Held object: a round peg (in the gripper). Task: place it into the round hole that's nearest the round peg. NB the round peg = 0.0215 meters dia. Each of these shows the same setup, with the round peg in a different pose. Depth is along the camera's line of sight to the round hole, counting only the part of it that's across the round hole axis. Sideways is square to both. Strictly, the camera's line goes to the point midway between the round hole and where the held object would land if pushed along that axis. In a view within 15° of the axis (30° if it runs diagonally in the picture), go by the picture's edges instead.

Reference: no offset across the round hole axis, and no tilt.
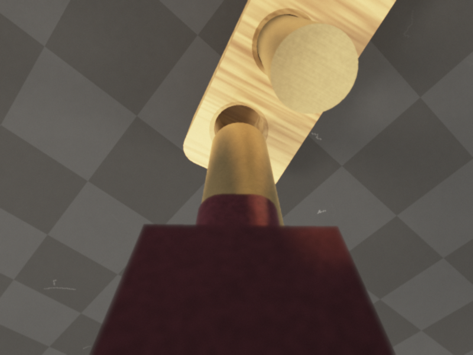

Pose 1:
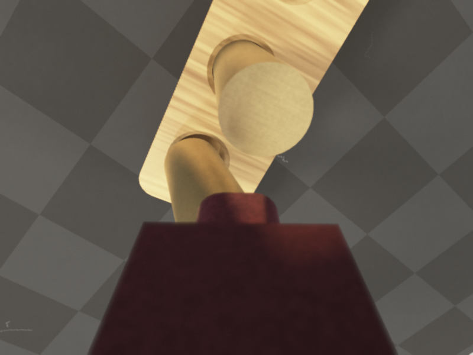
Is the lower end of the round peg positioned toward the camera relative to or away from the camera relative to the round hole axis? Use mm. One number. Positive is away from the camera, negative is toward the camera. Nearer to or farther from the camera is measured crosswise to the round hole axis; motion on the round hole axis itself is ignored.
-2

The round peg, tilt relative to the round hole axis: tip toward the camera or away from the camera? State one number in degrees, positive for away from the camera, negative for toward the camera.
4.3

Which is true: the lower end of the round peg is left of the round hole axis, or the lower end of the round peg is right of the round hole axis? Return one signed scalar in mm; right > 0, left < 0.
-2

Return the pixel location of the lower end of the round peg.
[192, 164]

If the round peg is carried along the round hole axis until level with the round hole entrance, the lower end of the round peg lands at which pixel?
[193, 156]

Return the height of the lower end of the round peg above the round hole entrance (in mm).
8 mm

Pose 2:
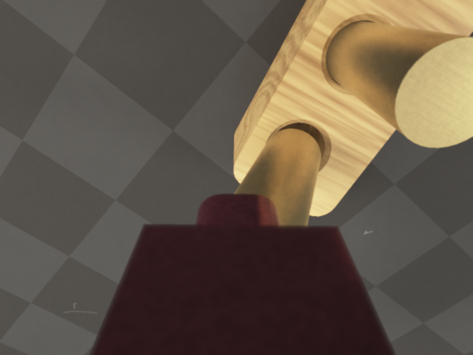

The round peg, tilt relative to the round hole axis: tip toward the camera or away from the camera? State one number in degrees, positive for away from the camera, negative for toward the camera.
8.1

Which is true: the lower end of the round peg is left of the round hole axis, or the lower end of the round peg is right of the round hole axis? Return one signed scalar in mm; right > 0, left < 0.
-3

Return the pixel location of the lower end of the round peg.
[291, 155]

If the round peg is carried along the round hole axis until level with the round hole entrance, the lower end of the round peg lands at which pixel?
[290, 151]

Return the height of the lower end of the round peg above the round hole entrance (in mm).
4 mm

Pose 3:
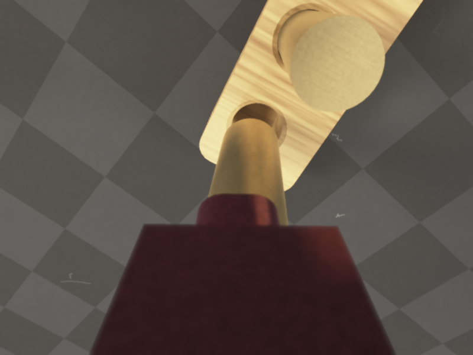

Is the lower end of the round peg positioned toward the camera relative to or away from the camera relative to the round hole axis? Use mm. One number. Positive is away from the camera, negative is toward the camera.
0

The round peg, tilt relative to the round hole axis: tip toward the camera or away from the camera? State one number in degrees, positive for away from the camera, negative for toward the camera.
-1.4

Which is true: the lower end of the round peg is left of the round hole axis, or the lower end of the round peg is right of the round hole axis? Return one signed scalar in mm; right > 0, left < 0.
-2

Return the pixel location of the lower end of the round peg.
[250, 145]

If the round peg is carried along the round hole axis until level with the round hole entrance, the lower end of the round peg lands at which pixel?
[251, 129]

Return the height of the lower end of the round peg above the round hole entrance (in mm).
18 mm

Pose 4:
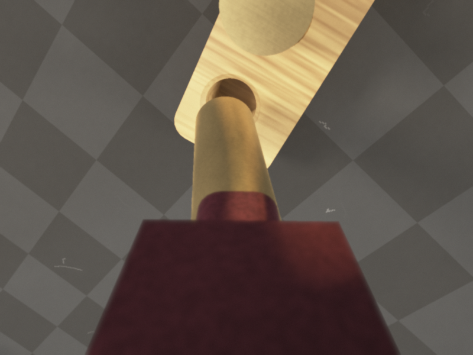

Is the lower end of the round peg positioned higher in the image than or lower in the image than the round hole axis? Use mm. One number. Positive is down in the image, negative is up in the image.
2

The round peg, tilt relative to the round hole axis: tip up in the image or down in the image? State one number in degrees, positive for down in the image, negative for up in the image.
-11.4

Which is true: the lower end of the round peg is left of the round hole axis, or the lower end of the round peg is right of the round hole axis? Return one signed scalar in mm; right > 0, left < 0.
2

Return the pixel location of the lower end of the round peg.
[224, 124]

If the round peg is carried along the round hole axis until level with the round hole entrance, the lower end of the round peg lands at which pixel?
[234, 111]

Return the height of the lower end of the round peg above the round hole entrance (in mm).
21 mm

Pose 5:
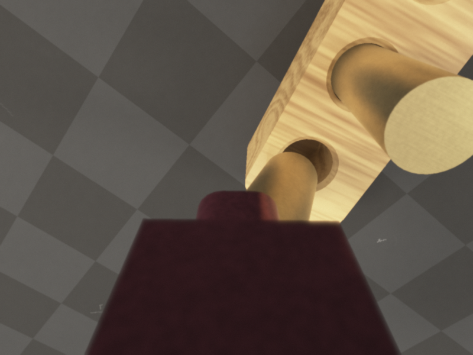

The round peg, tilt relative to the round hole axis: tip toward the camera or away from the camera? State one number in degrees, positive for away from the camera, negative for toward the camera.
12.3

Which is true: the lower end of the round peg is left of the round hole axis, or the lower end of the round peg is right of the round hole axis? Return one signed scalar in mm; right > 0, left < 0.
-8

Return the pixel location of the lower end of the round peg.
[289, 178]

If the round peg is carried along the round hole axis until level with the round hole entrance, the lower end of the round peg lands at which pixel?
[287, 169]

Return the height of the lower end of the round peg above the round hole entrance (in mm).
8 mm
